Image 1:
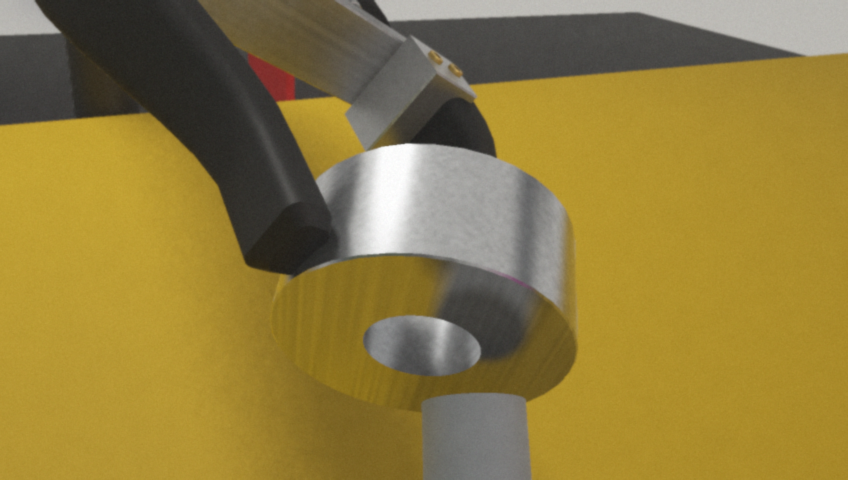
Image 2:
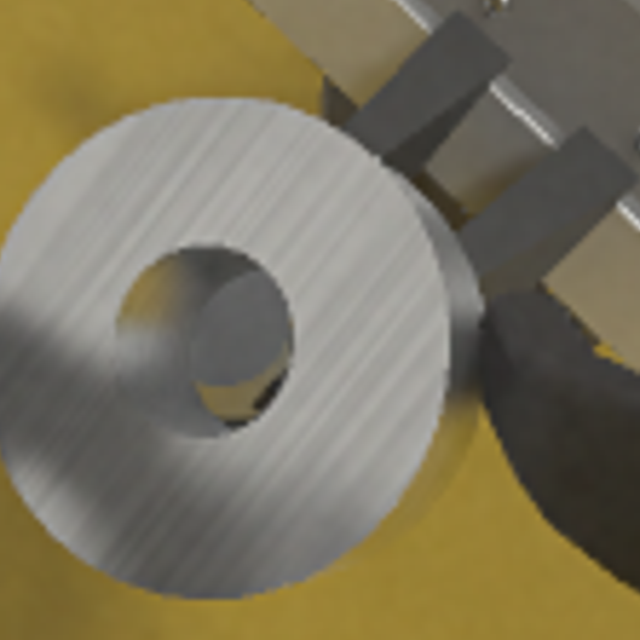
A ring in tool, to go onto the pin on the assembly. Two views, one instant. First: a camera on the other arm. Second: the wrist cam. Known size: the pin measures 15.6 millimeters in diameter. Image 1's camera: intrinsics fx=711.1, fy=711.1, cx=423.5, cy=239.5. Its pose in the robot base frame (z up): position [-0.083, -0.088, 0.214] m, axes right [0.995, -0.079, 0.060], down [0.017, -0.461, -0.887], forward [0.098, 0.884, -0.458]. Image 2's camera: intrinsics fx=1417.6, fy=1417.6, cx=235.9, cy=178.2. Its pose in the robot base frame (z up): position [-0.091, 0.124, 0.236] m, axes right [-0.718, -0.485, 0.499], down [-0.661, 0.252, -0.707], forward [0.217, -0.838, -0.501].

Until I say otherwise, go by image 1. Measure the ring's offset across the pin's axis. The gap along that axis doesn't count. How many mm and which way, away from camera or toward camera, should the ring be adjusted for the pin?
1.1 mm away from the camera.

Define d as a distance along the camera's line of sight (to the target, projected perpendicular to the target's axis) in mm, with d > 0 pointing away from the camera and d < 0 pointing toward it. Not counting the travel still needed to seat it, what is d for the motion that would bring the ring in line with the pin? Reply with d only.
1.1

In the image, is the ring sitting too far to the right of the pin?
No

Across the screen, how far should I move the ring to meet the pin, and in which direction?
7.6 mm to the right

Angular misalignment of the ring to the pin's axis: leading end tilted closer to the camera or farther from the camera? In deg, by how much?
closer, 16°

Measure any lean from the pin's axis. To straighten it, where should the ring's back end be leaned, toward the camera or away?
It should be leaned toward the camera.

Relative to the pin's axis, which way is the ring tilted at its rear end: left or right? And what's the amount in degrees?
right, 7°

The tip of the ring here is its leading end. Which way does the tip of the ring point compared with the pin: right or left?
Left
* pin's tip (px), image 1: (473, 402)
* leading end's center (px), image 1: (421, 347)
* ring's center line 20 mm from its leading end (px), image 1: (434, 245)
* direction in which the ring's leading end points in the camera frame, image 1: [-0.11, 0.78, -0.62]
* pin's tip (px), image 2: (221, 318)
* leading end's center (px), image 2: (269, 353)
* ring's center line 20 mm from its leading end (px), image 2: (202, 340)
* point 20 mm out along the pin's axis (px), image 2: (210, 284)
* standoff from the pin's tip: 8.3 mm
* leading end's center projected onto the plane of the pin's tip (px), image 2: (271, 363)
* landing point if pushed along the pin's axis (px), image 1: (422, 402)

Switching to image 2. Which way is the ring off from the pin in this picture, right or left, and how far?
Right, 5.6 mm

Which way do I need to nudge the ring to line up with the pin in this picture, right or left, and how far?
Left, 5.6 mm
